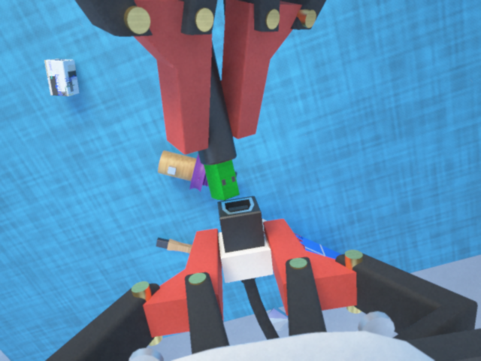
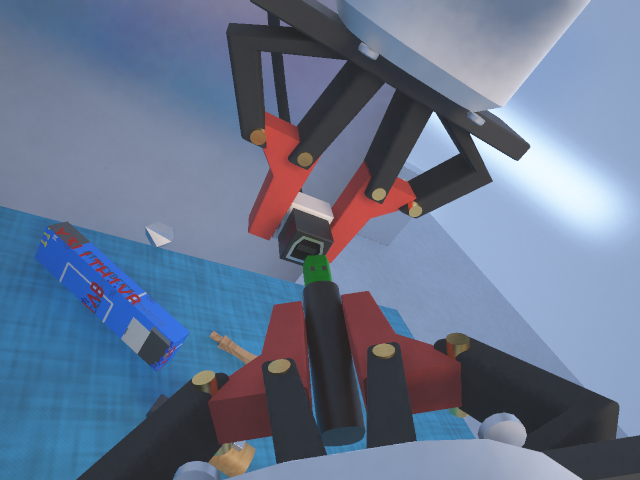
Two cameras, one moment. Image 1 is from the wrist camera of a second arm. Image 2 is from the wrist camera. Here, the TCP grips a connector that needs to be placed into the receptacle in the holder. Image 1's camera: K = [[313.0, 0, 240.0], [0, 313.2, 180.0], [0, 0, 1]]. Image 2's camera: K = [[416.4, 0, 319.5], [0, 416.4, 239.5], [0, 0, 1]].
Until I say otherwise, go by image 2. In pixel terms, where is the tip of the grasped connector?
(315, 262)
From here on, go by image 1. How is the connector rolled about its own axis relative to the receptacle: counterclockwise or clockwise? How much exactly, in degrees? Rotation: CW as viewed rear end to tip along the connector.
Counterclockwise, 25°
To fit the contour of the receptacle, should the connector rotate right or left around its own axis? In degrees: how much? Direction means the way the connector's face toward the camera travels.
Left, 25°
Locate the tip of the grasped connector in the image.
(227, 196)
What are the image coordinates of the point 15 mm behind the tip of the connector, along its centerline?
(216, 151)
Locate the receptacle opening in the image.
(238, 205)
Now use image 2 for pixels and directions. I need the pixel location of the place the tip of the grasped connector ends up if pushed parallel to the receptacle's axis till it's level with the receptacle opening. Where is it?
(314, 255)
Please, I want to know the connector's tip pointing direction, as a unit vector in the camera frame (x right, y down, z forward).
[-0.12, -0.70, 0.70]
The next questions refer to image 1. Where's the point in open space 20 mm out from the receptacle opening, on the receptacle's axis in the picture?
(230, 147)
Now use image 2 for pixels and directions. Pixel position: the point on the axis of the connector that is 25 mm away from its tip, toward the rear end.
(326, 330)
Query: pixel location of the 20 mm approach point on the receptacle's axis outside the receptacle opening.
(314, 292)
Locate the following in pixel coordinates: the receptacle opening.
(306, 250)
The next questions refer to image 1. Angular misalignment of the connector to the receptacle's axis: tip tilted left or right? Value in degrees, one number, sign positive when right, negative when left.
+4
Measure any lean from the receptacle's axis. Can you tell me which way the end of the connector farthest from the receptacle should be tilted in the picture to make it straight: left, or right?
Right
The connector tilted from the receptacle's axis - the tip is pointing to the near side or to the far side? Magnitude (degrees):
Near side, 9°
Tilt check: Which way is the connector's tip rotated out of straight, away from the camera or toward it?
The tip is rotated 9° toward the camera.
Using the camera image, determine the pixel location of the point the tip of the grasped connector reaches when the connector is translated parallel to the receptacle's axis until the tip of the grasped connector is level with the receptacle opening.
(228, 206)
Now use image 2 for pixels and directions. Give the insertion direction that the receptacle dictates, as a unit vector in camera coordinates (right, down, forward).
[-0.13, -0.57, 0.81]
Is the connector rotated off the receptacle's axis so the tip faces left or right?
Right
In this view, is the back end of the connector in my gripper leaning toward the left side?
Yes
